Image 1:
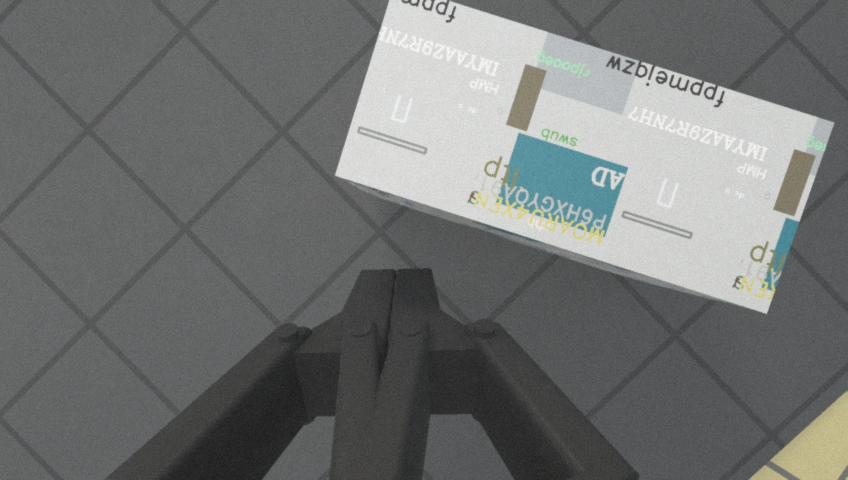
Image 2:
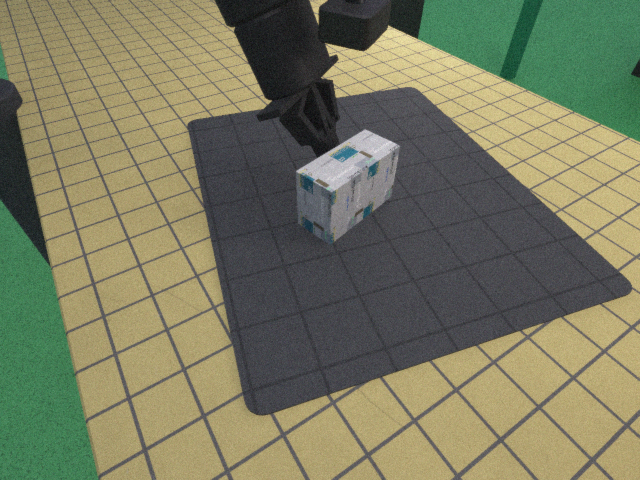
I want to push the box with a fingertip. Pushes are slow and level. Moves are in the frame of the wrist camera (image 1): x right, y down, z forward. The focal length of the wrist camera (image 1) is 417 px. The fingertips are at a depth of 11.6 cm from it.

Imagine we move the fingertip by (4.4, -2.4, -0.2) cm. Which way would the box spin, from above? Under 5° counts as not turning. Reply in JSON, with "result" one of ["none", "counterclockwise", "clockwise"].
{"result": "counterclockwise"}

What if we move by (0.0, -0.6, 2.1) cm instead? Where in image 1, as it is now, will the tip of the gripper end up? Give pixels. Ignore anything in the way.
(402, 269)

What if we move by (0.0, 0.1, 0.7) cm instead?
(399, 296)

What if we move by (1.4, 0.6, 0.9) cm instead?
(445, 311)

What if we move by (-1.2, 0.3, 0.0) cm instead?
(354, 305)

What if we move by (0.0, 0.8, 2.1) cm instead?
(401, 313)
